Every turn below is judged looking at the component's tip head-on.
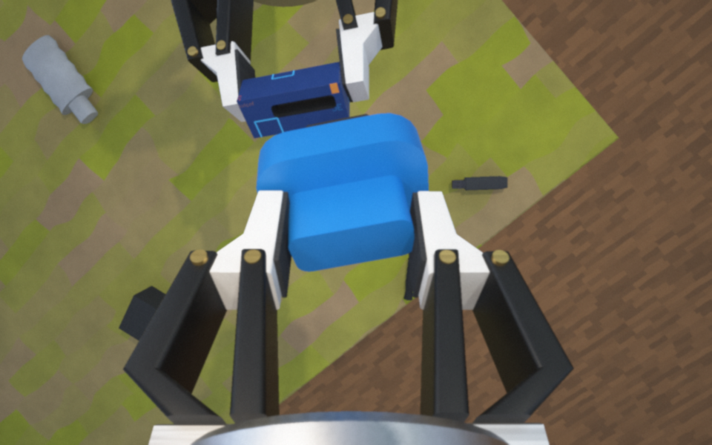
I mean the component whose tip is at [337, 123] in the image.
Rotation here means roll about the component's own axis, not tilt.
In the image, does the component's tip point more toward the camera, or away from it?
away
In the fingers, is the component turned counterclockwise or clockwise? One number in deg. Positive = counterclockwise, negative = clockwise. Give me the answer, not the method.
-10
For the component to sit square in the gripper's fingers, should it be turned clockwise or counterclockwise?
counterclockwise
